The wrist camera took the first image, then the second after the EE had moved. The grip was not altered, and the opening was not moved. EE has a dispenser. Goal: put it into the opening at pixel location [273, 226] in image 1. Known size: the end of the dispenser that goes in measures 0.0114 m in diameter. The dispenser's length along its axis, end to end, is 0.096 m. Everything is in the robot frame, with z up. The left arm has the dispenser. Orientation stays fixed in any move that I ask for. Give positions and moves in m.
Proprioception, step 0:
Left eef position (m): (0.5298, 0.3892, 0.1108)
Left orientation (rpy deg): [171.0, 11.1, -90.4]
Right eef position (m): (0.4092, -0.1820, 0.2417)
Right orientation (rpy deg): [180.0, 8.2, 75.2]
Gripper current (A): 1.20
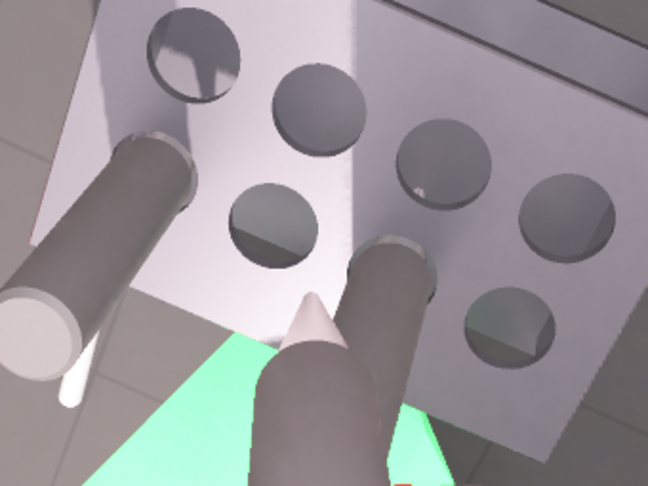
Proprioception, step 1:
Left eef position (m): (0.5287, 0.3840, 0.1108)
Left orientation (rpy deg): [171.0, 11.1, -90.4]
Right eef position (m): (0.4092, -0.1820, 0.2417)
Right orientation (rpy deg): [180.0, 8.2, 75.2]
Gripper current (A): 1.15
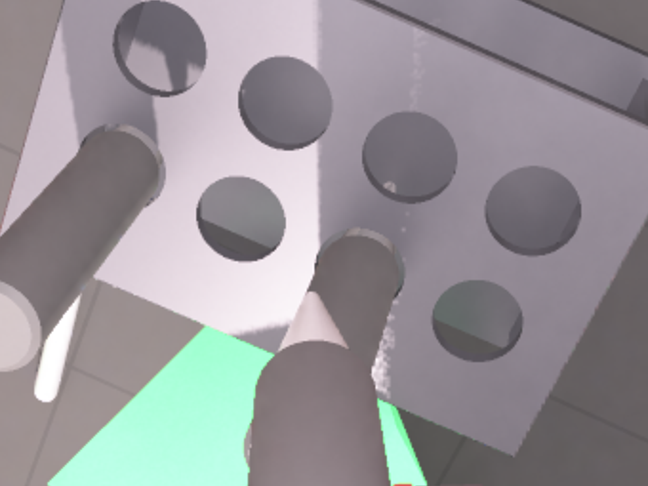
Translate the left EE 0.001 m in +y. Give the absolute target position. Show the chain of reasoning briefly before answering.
Now at (0.5287, 0.3840, 0.1108)
Move by (0.0000, 0.0010, 0.0000)
x: 0.5287 + 0.0000 = 0.5287
y: 0.3840 + 0.0010 = 0.3850
z: 0.1108 + 0.0000 = 0.1108
Answer: (0.5287, 0.3850, 0.1108)
